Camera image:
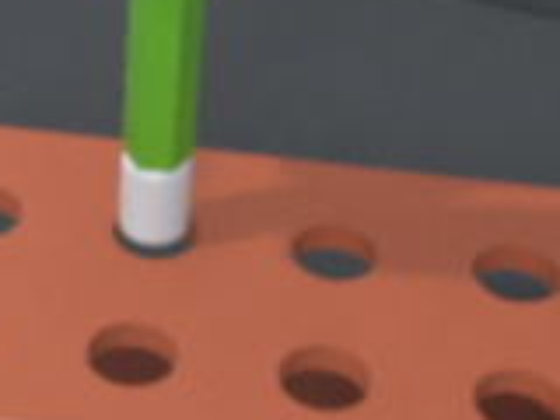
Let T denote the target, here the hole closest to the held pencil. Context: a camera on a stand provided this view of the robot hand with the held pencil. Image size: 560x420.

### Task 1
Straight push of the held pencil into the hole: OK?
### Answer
Yes. It's lined up and straight, so slide it straight in.
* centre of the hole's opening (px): (155, 231)
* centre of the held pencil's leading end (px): (153, 227)
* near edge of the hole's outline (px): (153, 259)
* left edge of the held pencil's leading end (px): (126, 225)
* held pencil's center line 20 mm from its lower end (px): (159, 116)
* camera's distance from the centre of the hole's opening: 28.7 cm
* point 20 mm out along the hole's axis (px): (162, 120)
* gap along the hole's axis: 1.3 mm
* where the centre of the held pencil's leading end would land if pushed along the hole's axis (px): (152, 234)
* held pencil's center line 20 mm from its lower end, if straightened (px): (159, 115)
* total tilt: 1 deg
